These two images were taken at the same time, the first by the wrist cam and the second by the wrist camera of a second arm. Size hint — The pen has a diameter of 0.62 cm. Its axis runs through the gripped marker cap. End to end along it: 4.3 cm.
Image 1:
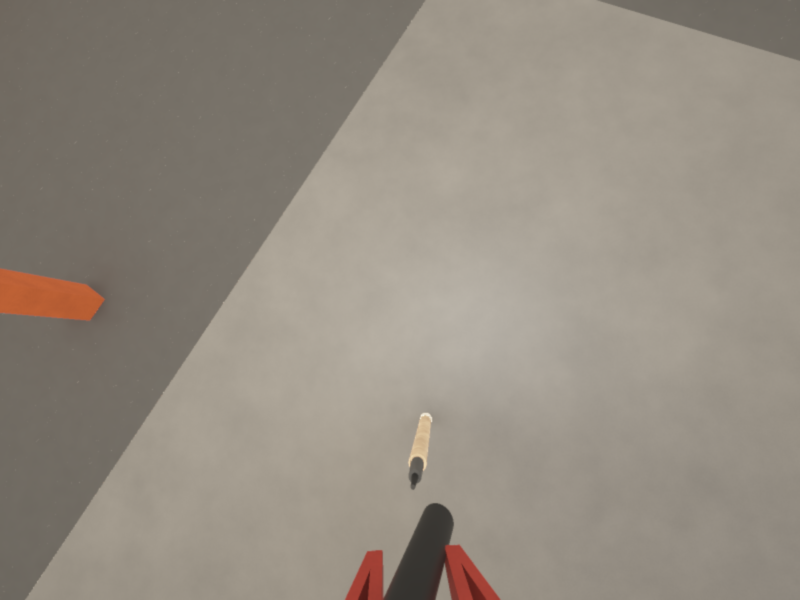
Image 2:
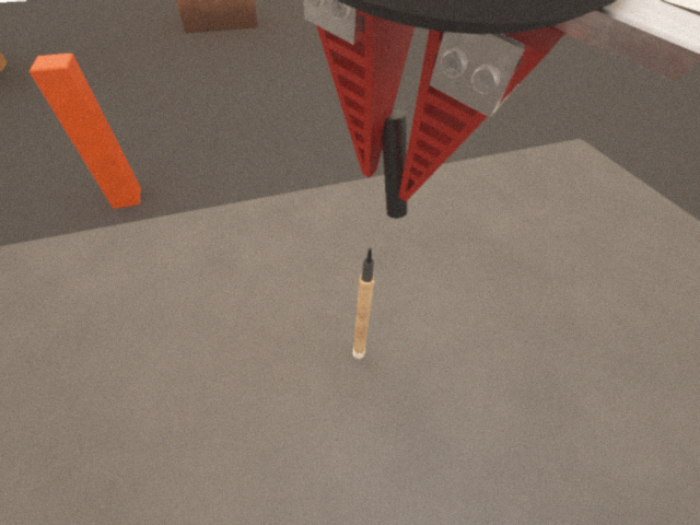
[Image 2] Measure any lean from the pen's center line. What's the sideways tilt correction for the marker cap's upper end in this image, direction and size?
Right, 10°
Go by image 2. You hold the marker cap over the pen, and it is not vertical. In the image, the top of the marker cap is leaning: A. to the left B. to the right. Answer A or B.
A
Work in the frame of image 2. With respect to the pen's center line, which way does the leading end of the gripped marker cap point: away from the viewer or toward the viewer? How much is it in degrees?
5° toward
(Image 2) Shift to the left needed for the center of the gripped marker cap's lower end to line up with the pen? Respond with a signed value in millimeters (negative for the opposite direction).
10
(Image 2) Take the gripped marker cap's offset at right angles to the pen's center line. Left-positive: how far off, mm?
-10 mm
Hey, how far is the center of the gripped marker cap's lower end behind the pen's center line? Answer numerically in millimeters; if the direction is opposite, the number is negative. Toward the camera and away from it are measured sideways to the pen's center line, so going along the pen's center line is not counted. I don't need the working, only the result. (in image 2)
-2
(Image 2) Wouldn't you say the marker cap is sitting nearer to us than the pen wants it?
Yes
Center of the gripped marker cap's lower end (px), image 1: (438, 519)
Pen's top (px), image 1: (412, 487)
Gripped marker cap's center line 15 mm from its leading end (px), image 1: (426, 554)
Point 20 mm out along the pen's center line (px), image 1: (407, 516)
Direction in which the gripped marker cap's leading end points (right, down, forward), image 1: [0.33, 0.15, 0.93]
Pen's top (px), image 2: (370, 248)
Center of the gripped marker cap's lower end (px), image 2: (397, 212)
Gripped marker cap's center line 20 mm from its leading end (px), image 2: (395, 172)
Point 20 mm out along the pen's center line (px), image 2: (373, 219)
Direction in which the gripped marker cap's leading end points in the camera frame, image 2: [0.13, 0.72, 0.68]
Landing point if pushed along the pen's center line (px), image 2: (389, 254)
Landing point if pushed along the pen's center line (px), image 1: (438, 479)
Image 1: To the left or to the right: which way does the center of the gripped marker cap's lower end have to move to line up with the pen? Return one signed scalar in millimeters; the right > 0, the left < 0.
-9
